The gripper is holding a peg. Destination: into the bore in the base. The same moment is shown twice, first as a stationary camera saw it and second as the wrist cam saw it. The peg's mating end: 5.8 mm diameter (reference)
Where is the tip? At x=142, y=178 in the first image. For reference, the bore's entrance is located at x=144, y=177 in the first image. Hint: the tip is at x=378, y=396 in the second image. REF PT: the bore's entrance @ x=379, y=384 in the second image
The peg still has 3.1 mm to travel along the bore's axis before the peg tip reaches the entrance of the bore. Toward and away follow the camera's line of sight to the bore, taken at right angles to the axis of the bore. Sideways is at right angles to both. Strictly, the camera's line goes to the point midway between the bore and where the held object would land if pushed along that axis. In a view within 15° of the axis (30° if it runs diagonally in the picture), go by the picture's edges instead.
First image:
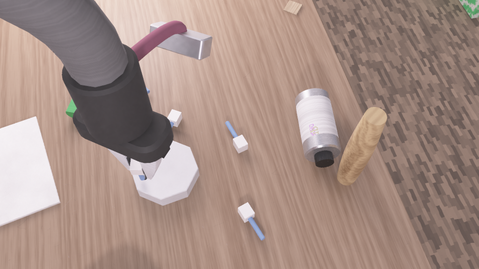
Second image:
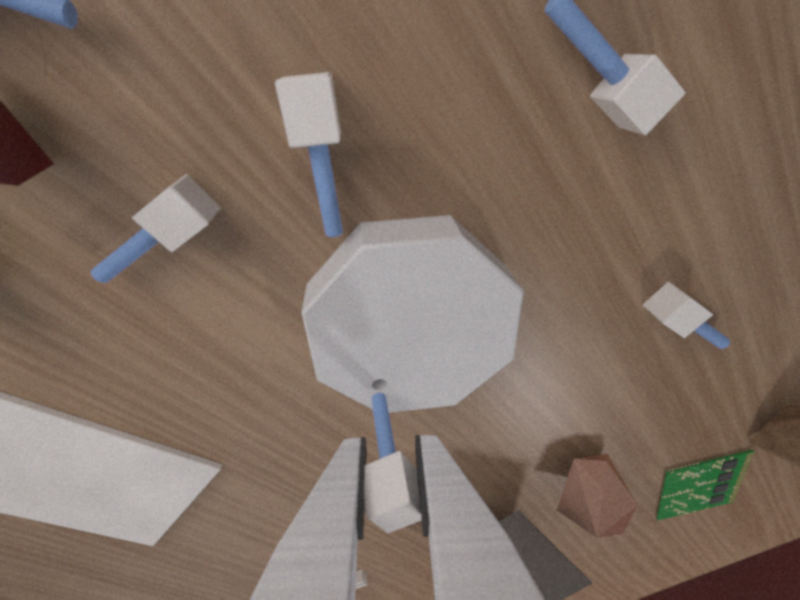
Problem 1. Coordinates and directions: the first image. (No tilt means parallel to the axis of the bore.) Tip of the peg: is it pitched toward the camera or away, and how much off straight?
Away, 5°
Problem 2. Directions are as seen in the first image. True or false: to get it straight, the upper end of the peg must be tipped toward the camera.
False
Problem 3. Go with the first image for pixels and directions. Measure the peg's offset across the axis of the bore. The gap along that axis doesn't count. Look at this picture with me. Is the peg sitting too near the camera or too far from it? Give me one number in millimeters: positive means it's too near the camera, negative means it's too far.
+1 mm
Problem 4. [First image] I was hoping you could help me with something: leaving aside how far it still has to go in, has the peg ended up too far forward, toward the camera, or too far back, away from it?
forward
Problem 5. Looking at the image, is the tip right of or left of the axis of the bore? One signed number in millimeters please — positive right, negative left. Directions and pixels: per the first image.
-3
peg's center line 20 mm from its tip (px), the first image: x=139, y=172
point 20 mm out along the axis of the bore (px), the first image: x=141, y=170
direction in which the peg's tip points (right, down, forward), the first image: [-0.04, 0.43, 0.90]
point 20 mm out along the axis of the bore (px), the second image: x=382, y=426
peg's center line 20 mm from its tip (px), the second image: x=385, y=441
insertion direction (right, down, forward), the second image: [-0.10, -0.54, 0.83]
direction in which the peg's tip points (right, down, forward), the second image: [-0.17, -0.59, 0.79]
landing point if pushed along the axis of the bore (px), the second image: x=378, y=390
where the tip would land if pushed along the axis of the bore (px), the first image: x=142, y=179
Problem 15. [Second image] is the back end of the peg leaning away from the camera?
yes
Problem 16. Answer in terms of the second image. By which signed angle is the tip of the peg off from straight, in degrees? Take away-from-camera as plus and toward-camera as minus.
-4°
